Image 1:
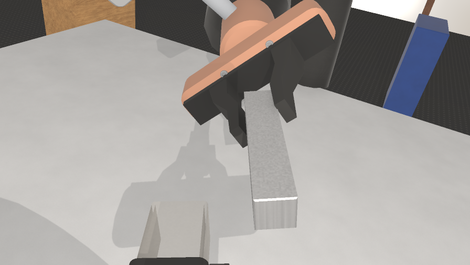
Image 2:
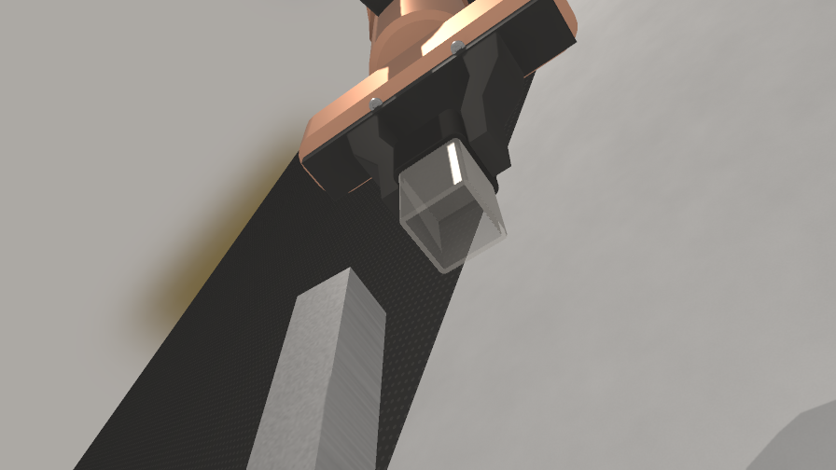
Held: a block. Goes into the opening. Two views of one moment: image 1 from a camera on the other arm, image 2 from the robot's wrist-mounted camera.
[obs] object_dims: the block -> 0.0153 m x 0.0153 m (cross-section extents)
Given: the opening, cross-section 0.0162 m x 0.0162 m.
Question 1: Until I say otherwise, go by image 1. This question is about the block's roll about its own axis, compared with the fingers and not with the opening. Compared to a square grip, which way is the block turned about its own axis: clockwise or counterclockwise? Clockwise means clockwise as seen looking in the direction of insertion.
Counterclockwise
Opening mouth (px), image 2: [453, 228]
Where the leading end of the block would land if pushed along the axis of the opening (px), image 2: [343, 296]

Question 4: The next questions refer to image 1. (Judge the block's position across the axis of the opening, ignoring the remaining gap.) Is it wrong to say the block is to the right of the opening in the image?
No

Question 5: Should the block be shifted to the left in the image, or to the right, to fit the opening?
It should be shifted to the left.
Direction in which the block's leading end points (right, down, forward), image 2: [0.00, -0.46, 0.89]
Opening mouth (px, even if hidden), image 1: [181, 222]

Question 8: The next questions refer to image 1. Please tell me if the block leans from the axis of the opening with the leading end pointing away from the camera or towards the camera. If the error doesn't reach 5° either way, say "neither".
neither
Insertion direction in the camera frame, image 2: [-0.03, -0.51, 0.86]
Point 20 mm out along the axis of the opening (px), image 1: [187, 185]
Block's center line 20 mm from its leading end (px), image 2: [333, 355]
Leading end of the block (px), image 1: [275, 215]
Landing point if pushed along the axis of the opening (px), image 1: [276, 220]
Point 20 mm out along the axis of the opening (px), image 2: [461, 277]

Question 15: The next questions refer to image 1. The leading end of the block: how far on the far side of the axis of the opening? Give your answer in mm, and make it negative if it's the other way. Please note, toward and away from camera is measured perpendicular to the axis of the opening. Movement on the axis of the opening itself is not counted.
-0.6
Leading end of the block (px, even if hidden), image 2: [342, 303]

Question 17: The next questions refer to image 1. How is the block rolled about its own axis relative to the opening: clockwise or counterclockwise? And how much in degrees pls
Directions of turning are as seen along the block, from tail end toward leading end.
2.9° clockwise

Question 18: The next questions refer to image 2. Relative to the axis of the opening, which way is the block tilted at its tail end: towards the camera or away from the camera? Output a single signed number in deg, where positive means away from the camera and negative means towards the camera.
-3.1

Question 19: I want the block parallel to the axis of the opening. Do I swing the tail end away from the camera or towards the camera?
Away
